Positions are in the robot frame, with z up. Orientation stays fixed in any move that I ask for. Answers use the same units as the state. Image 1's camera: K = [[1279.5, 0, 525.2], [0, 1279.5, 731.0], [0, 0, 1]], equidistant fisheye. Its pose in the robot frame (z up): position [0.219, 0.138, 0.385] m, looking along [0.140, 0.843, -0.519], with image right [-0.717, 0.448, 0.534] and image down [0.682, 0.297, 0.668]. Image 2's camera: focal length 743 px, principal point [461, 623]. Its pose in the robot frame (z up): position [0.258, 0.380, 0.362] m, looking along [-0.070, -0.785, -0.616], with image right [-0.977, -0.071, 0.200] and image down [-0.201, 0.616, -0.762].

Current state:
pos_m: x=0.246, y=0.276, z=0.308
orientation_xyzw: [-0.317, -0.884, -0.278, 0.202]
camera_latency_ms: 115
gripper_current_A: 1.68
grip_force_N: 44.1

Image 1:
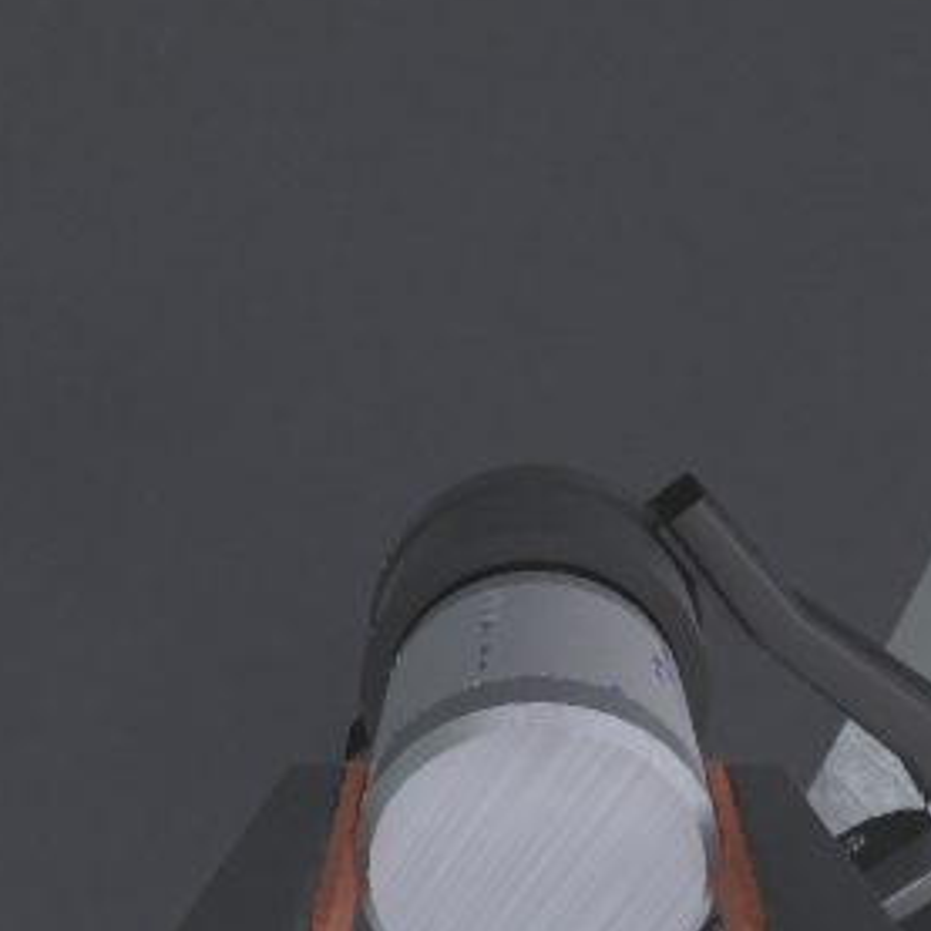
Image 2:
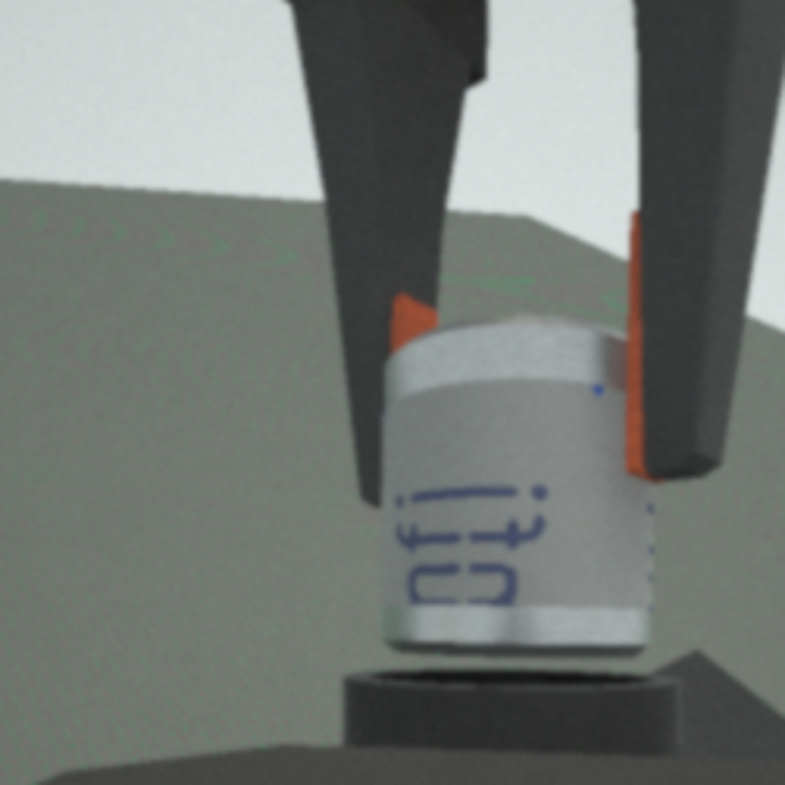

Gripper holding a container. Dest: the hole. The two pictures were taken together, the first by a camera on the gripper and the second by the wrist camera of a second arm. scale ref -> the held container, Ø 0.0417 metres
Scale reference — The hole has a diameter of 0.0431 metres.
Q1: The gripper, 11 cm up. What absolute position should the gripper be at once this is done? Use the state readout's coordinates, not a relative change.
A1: x=0.246, y=0.276, z=0.418
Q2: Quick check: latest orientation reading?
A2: [-0.317, -0.884, -0.278, 0.202]
